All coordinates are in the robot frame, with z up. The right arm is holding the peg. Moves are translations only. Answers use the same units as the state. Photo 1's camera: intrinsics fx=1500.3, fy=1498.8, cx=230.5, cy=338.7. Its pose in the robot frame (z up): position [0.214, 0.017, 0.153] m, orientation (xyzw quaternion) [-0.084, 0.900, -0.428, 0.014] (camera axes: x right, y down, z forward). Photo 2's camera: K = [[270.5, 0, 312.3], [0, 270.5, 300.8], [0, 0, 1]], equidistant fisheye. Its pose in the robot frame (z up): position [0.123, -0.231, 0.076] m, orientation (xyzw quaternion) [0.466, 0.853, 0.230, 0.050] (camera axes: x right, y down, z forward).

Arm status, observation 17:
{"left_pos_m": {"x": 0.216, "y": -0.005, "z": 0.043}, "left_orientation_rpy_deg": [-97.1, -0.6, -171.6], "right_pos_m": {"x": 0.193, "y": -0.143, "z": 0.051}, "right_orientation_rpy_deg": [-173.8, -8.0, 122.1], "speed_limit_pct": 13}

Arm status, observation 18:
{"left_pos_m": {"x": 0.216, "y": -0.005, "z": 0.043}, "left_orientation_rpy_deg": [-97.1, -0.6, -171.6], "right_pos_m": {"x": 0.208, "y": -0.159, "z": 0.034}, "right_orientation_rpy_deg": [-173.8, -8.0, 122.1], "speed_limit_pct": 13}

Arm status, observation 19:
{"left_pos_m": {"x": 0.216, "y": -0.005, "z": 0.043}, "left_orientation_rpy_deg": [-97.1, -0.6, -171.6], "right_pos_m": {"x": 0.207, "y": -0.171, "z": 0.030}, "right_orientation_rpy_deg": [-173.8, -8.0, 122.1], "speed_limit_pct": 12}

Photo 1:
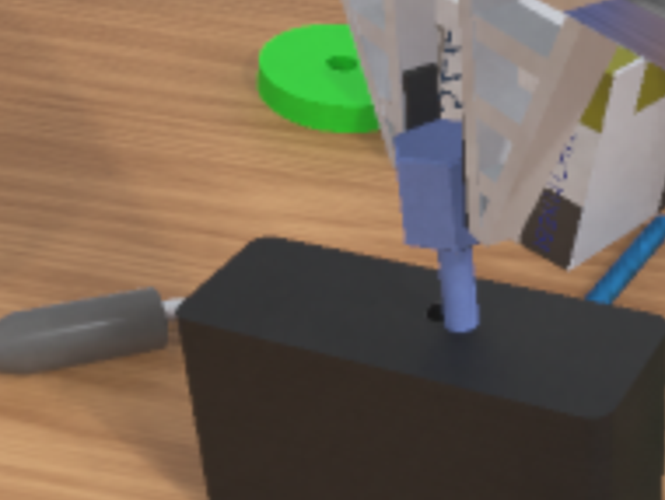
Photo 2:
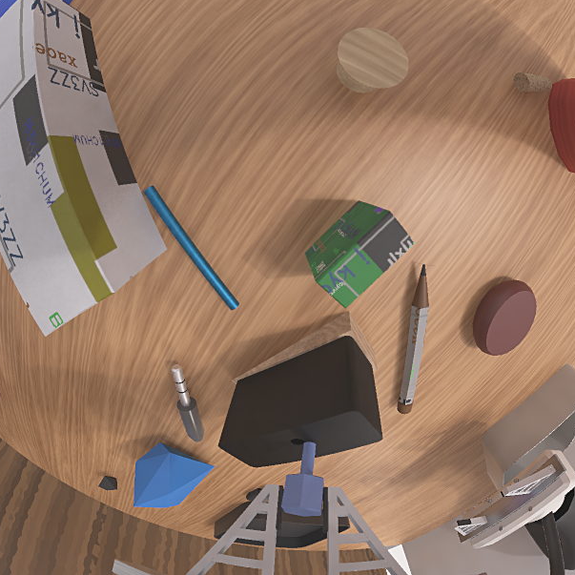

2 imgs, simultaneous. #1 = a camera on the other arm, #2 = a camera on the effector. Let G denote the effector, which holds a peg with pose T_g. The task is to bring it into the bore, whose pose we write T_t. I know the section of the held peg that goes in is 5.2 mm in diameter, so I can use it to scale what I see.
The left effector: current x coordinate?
0.216
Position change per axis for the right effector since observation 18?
{"x": -0.001, "y": -0.012, "z": -0.004}
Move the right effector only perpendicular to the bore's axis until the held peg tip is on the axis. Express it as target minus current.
{"x": 0.003, "y": -0.005, "z": -0.001}
